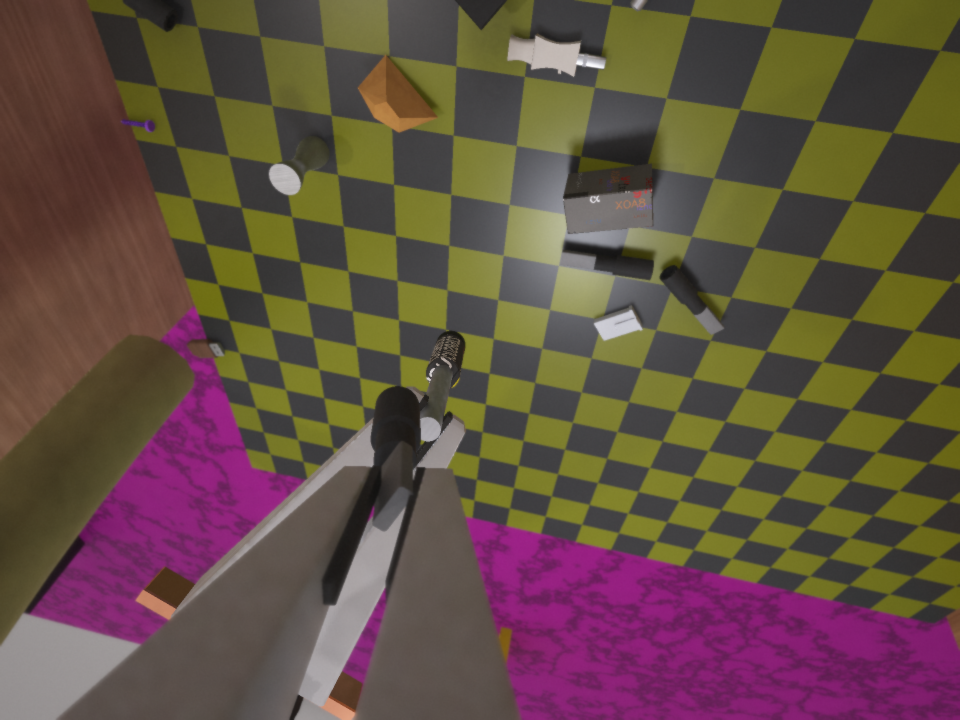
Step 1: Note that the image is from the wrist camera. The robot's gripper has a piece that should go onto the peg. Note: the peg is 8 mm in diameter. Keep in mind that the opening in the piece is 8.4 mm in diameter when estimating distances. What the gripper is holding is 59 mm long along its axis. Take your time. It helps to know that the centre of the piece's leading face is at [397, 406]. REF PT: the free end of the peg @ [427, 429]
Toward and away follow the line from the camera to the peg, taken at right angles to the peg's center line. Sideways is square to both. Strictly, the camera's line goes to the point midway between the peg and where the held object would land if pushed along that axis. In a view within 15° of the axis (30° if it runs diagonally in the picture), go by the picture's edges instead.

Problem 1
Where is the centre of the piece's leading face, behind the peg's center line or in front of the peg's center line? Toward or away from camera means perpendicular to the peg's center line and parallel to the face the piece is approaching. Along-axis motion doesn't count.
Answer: In front

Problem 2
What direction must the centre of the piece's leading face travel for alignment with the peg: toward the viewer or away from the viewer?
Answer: Away

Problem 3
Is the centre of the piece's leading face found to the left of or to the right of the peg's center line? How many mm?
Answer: 11 mm left

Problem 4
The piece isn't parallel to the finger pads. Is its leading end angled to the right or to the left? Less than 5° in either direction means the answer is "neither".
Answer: Left

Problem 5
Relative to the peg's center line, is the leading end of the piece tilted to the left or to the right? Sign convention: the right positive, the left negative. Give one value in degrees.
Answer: -8
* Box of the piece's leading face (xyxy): [375, 385, 419, 426]
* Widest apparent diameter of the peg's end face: 26 px
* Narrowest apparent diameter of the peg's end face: 24 px
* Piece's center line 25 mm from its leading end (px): [395, 439]
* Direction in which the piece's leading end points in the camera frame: [-0.14, -0.26, 0.95]
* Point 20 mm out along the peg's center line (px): [420, 457]
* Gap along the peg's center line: 1 mm
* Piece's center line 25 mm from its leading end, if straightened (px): [382, 439]
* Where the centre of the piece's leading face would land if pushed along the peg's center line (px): [398, 405]
